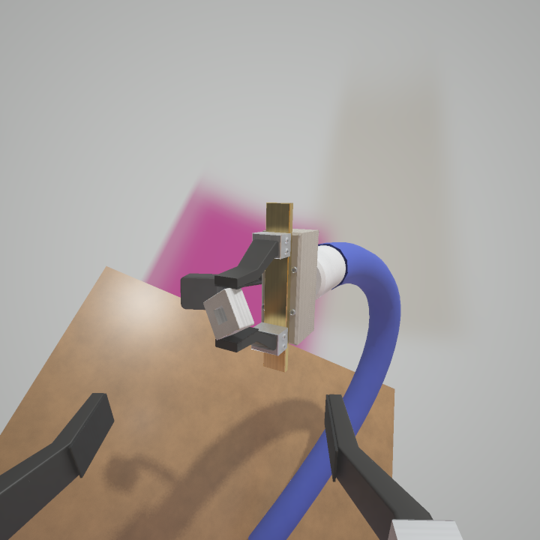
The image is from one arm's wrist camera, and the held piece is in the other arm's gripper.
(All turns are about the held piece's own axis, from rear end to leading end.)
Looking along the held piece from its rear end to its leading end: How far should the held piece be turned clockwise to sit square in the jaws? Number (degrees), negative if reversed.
-32
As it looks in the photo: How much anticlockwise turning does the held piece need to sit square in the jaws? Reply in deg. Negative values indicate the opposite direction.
-32
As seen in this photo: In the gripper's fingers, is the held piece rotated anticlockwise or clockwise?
Anticlockwise
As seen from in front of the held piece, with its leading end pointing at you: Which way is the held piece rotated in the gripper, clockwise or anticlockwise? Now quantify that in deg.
Anticlockwise, 32°
